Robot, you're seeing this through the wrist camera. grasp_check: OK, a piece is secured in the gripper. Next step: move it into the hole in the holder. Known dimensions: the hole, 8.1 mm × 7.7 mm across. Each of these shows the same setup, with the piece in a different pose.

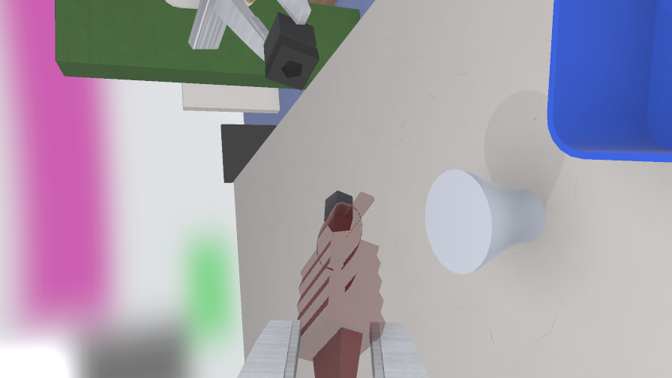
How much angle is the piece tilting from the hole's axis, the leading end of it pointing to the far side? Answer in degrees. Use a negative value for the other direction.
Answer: 13
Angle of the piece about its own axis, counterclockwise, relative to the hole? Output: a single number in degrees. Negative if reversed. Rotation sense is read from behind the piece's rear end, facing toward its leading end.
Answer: 1
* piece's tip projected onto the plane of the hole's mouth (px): (316, 69)

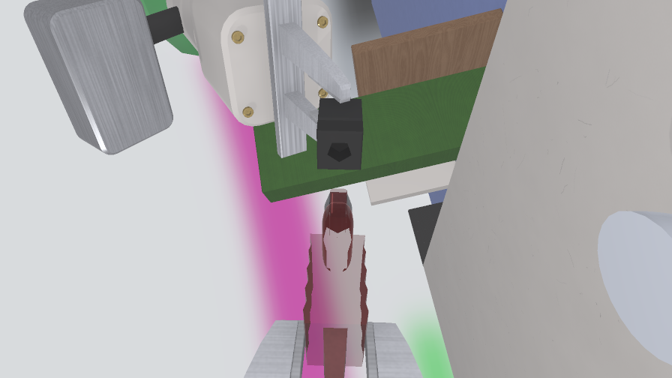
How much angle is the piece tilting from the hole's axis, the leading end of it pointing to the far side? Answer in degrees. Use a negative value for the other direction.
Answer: 0
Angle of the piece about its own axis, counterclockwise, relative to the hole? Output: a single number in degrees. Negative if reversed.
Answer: 0
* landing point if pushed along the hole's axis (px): (339, 151)

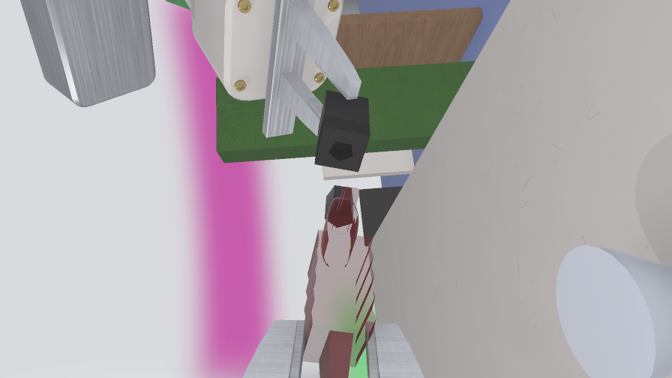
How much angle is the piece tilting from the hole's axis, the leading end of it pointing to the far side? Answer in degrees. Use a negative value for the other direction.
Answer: 0
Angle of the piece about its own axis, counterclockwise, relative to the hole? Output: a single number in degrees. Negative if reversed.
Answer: 1
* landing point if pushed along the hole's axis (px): (342, 148)
